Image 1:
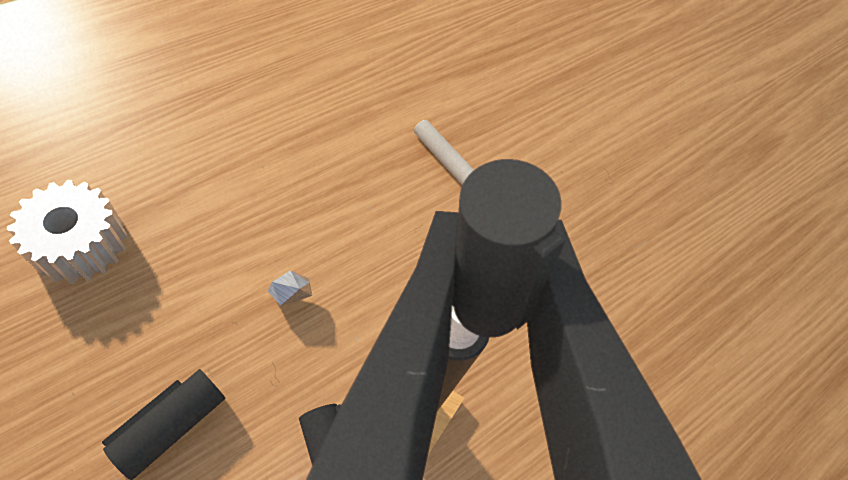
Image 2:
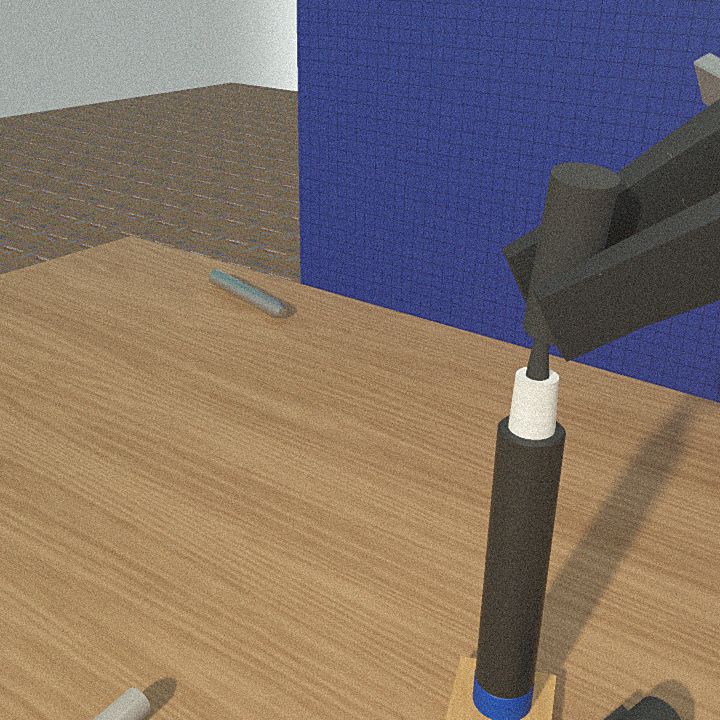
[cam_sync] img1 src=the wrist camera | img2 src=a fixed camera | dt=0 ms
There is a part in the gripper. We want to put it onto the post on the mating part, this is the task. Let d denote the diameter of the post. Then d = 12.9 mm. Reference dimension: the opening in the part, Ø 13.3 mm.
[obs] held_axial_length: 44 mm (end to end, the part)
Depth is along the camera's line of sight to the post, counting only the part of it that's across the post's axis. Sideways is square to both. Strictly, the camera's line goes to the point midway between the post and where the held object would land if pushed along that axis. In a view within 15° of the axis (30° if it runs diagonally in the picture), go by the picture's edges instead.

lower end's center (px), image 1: [488, 303]
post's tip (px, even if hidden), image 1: [479, 287]
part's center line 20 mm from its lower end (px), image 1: [496, 264]
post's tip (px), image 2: [541, 339]
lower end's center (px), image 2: [553, 329]
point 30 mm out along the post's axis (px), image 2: [553, 230]
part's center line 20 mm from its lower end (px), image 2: [567, 263]
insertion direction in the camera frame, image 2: [-0.01, 0.91, 0.42]
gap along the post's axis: 1 mm
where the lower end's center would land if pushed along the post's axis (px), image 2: [552, 334]
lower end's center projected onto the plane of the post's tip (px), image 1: [487, 305]
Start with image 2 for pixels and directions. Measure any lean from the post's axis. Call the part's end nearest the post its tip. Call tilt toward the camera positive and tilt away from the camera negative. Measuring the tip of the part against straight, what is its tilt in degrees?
-8°
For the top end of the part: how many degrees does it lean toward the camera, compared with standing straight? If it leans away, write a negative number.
+8°
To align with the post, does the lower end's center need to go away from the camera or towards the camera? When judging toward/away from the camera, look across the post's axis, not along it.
towards
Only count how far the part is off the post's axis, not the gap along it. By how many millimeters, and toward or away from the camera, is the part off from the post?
4 mm away from the camera.
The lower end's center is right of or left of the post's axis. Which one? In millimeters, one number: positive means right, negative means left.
3
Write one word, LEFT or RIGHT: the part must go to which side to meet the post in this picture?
LEFT
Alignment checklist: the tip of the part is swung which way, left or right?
left
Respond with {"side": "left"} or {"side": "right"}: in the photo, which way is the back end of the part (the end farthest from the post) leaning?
{"side": "right"}
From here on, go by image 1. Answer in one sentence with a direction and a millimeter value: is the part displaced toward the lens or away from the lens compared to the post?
It is displaced 3 mm toward the lens.
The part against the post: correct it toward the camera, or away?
away
